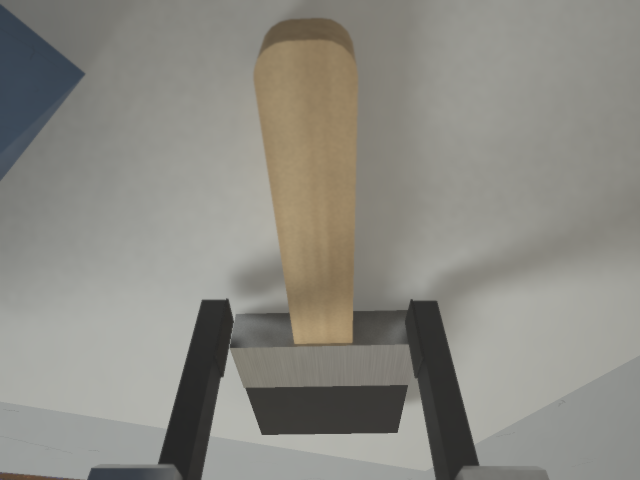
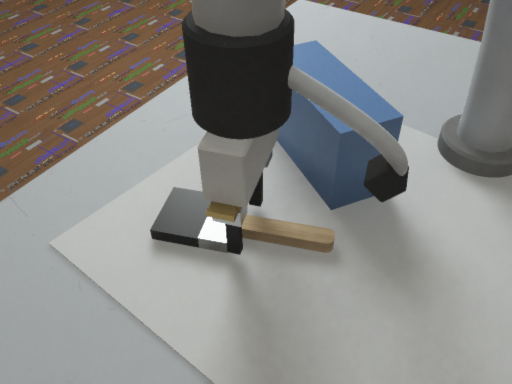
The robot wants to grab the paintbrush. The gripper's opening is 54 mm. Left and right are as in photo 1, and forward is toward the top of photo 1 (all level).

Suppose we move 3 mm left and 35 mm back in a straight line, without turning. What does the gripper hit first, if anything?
The paintbrush
